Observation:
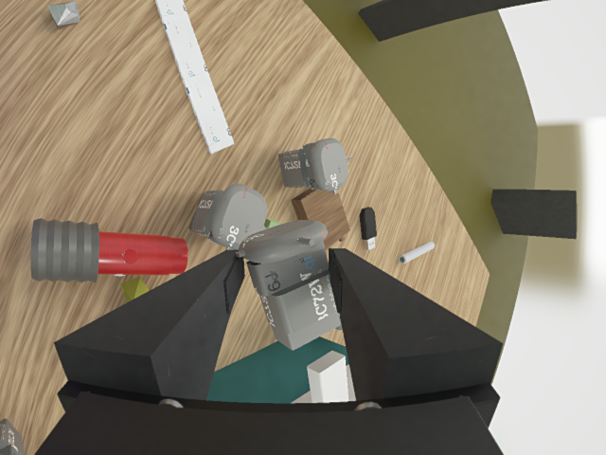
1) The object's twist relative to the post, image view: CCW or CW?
CW
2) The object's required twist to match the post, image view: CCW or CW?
CCW
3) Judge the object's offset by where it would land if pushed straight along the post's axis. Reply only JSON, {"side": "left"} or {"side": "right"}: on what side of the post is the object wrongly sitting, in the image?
{"side": "left"}
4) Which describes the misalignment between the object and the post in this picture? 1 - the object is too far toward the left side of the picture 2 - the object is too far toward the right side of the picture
1
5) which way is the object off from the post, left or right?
left
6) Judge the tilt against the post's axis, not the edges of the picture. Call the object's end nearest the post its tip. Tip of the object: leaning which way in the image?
Right
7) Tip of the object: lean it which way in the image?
Left
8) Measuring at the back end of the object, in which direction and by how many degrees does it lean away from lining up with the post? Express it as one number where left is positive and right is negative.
+7°
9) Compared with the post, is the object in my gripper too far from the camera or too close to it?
It's too close to the camera.
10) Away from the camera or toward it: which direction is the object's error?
Toward the camera.
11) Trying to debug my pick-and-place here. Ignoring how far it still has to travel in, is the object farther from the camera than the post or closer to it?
Closer
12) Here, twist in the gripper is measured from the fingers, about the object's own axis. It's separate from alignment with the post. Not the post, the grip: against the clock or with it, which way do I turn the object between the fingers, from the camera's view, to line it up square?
with
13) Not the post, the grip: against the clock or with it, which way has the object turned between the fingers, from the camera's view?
against
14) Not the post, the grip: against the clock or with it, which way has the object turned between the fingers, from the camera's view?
against
